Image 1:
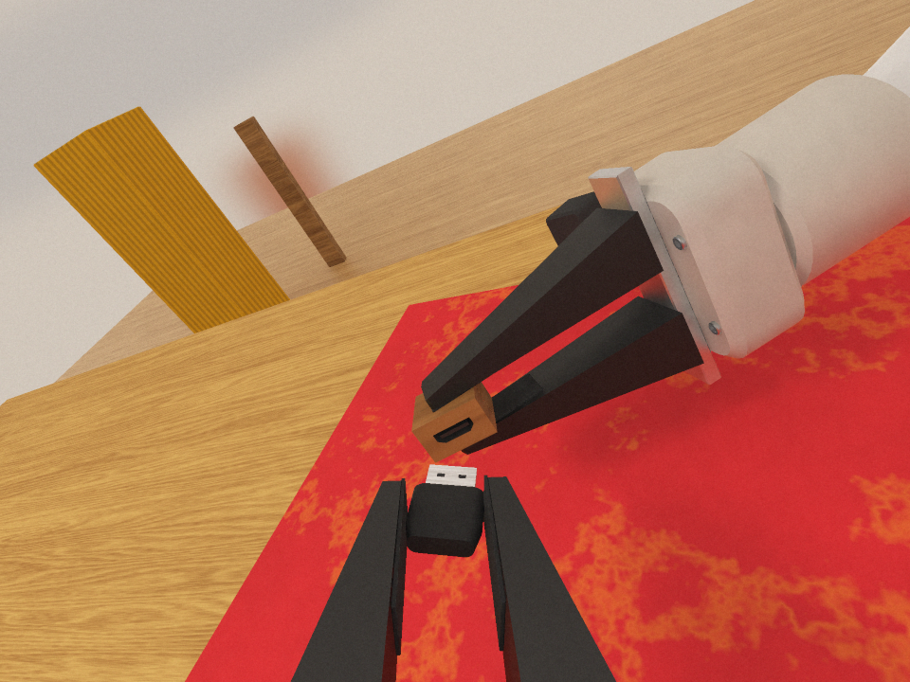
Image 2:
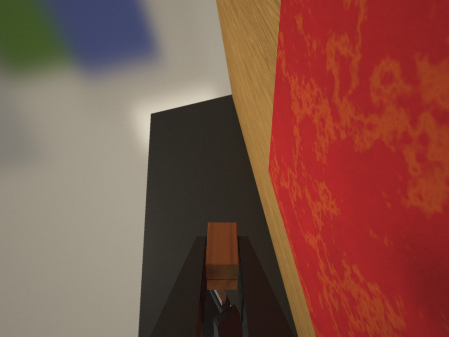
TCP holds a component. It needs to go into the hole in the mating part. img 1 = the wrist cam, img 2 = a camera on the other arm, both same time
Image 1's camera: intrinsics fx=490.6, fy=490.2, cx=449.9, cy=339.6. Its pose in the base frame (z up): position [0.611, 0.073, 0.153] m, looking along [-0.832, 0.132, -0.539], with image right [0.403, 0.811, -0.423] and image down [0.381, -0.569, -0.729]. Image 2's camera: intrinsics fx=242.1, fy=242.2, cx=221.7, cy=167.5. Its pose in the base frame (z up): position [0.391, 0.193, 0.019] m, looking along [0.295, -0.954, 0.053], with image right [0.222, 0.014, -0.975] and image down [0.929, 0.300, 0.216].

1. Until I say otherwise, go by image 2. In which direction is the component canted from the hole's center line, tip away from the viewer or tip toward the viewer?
toward

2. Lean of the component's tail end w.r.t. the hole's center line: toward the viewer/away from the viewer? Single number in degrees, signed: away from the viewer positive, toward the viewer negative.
9

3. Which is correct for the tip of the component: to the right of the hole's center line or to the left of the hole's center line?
left

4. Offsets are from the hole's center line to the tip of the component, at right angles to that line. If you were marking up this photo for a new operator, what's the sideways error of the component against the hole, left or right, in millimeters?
Left, 1.9 mm

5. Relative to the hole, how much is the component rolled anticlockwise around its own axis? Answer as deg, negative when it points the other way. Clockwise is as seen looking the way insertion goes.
-30
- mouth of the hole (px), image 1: (454, 431)
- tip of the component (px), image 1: (453, 471)
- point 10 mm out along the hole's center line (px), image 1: (455, 449)
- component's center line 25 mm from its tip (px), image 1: (441, 540)
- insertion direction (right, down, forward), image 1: [-0.01, -0.39, 0.92]
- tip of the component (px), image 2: (219, 288)
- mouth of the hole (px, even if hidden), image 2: (222, 267)
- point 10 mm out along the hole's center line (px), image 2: (222, 276)
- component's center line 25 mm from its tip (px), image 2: (219, 300)
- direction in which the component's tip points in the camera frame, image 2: [0.00, -0.69, -0.73]
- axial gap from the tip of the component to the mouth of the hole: 23.6 mm
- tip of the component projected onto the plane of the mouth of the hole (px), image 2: (218, 268)
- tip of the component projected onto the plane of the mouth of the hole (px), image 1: (452, 427)
